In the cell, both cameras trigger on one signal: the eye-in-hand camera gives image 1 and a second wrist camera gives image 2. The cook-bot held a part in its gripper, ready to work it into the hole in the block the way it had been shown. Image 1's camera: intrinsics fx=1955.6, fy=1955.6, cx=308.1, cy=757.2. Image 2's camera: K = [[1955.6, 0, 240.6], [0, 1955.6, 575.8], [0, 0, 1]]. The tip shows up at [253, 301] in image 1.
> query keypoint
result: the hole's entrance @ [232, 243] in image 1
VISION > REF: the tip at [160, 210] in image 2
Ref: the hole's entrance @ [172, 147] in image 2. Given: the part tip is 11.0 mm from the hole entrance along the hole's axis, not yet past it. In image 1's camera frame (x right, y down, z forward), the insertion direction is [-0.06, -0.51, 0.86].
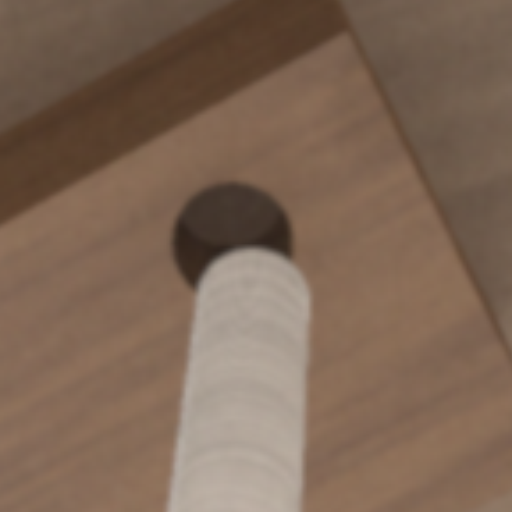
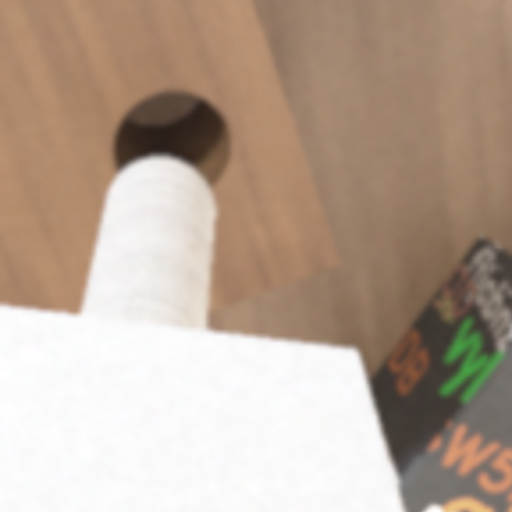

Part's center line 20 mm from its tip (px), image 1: [243, 414]
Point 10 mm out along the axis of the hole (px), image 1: [235, 275]
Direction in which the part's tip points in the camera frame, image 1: [0.02, -0.64, 0.77]
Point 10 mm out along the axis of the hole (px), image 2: [183, 191]
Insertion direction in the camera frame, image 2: [-0.13, -0.58, 0.81]
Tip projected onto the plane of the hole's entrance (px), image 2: [149, 161]
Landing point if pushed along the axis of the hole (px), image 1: [250, 264]
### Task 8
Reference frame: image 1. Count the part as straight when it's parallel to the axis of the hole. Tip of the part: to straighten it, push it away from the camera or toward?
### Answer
Away
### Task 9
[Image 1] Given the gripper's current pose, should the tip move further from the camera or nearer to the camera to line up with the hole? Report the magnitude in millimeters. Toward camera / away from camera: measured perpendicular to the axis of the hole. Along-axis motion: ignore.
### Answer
Nearer, 2.1 mm
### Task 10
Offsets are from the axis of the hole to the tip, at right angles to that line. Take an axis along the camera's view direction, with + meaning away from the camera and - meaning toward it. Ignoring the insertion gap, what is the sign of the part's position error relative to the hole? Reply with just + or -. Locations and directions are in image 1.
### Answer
+
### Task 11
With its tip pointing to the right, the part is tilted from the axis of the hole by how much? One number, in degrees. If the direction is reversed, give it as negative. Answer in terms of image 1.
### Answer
+5
